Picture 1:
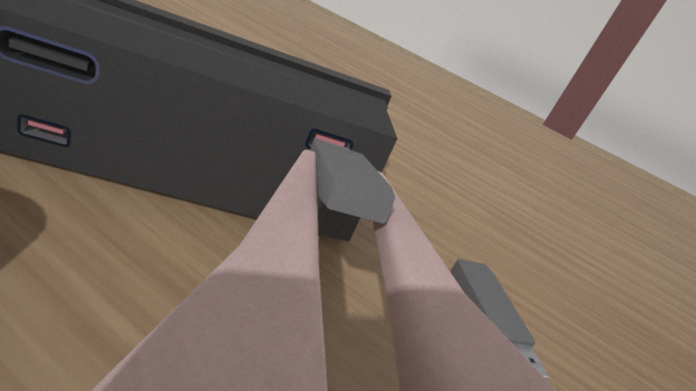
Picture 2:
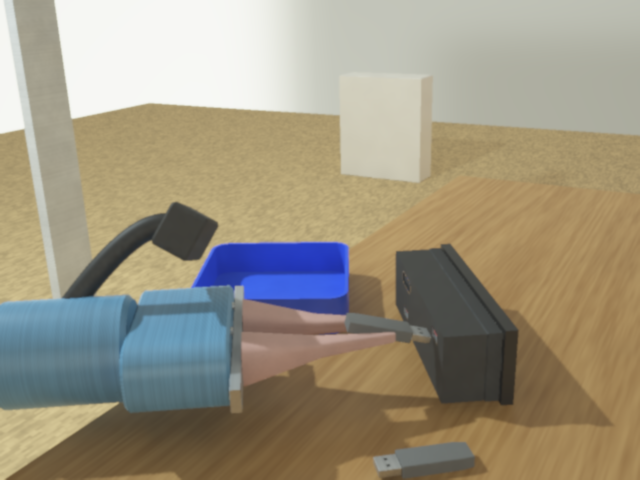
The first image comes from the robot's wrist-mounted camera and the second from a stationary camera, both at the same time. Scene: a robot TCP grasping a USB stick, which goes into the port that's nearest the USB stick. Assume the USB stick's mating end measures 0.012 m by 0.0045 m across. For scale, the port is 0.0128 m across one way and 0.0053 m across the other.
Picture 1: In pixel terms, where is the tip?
(329, 149)

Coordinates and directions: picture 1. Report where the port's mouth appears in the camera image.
(329, 144)

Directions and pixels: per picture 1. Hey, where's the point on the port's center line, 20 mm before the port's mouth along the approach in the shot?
(331, 174)

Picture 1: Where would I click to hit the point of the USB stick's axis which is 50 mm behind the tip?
(360, 200)

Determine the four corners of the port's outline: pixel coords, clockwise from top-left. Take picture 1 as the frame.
(313, 131), (350, 143), (345, 156), (307, 145)

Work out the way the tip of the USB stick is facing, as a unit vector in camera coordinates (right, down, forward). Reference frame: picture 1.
[-0.16, -0.31, 0.94]

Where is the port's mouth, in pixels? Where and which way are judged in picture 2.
(434, 335)

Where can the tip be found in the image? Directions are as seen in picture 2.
(428, 335)

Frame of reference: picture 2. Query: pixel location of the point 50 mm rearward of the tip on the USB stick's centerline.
(348, 322)

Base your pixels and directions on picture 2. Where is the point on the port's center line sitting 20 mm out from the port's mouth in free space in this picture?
(401, 337)

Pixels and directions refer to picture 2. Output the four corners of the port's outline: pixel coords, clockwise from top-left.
(432, 326), (437, 336), (437, 344), (431, 334)

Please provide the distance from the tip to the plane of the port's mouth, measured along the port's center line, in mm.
4 mm

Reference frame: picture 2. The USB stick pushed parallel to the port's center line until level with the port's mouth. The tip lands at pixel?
(434, 335)

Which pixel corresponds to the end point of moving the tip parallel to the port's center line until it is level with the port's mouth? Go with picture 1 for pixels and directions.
(329, 144)

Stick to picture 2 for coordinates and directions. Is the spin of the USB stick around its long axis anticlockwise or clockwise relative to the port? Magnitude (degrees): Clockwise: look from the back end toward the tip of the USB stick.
0.0°

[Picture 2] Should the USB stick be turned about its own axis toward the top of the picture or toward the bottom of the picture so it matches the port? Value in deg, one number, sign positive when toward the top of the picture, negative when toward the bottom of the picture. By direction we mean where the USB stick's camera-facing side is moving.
0.0

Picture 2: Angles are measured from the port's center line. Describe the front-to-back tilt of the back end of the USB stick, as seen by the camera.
Leaning toward the camera

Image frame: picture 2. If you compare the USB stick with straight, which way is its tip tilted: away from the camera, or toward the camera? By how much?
Away from the camera, 7.6 degrees

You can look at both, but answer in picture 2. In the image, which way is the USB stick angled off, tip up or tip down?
Tip down

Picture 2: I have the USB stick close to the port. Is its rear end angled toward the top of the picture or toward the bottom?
Top

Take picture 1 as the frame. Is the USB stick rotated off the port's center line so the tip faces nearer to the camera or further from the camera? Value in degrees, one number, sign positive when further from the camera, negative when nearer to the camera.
13.1

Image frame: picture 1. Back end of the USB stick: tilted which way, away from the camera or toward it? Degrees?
Toward the camera, 13.1°
